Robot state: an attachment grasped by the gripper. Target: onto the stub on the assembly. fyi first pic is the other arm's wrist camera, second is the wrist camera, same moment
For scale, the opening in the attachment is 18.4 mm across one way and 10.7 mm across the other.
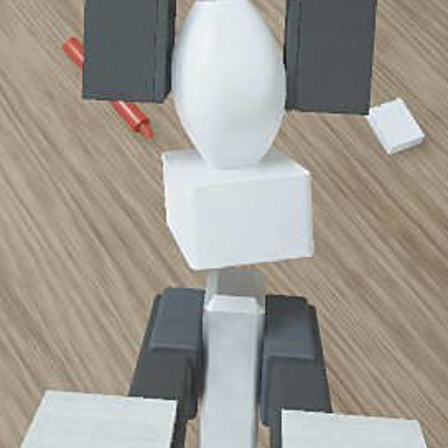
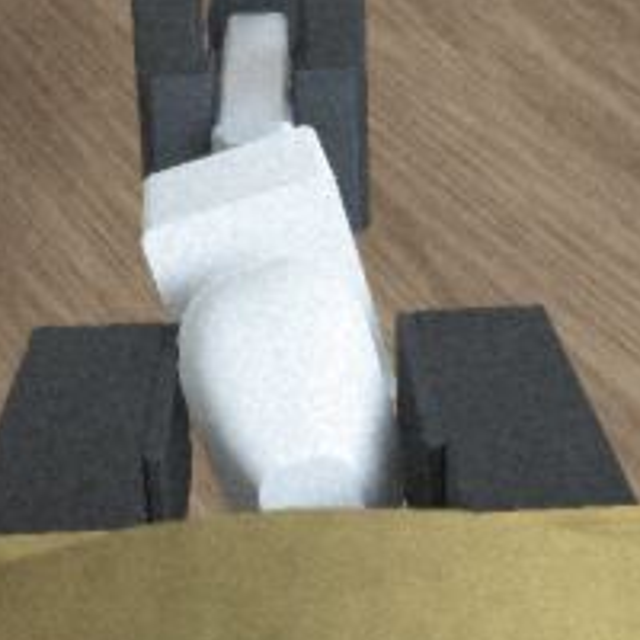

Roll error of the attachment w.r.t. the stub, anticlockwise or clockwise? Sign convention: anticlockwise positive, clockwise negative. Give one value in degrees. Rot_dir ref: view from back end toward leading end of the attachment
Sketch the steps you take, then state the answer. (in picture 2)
Across its leading end, its midline runs from x=177, y=282 to x=343, y=227
Matched to the stub, that would run from x=173, y=263 to x=346, y=246
So it's rolled about 14° anticlockwise
Final answer: 14
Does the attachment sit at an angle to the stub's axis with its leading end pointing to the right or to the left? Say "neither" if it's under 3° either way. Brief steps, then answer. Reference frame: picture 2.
Leading end at x=261, y=254
30 mm back along its center line: x=294, y=413
If it were straight, that would be at x=259, y=417
The difference has a component of 34.9 px to the right
At about 10.8 px/mm, that's 34.9 / 10.8 = 3.2 mm
Its back end leans asin(3.2 / 30) = 6° that way, so its leading end points to the left
Final answer: Left
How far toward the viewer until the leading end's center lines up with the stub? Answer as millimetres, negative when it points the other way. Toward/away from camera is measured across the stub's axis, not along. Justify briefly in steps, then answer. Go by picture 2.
Picture 2: leading end at x=261, y=254, stub at x=255, y=195
Picture 1: leading end at x=235, y=238, stub at x=235, y=281
Let g be the gap along the axis, d the offset away from picture 2's camera, and s the offset to the right in picture 2
s ≈ 0.8 mm
In picture 2 it looks 6.9 mm out along the axis: 0.44 g + 0.9 d - 0.01 s = 6.9
In picture 1 it looks 7.5 mm out along the axis: 0.94 g + 0.35 d + 0.02 s = 7.5
Solving: g = 6.2 mm, d = 4.6 mm
Final answer: 4.6
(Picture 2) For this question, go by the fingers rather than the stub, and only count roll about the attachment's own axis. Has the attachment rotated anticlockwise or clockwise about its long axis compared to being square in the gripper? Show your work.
Across its leading end, its midline runs from x=177, y=282 to x=343, y=227
Square in the fingers, that would run from x=173, y=263 to x=346, y=246
So it's rolled about 14° anticlockwise
Final answer: Anticlockwise
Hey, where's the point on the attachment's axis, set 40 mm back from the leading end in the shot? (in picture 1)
x=222, y=17
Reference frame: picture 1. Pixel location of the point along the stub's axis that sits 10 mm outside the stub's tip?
x=238, y=226
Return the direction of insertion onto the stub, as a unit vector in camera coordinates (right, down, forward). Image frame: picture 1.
[-0.04, 0.99, 0.12]
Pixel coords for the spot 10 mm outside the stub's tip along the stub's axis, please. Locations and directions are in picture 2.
x=254, y=234
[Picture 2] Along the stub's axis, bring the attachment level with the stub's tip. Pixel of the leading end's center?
x=261, y=229
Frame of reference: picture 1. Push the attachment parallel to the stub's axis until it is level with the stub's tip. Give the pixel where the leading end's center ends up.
x=233, y=271
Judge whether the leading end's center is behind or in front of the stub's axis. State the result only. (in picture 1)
Behind
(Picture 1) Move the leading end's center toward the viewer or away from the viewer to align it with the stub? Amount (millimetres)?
Toward, 4.7 mm
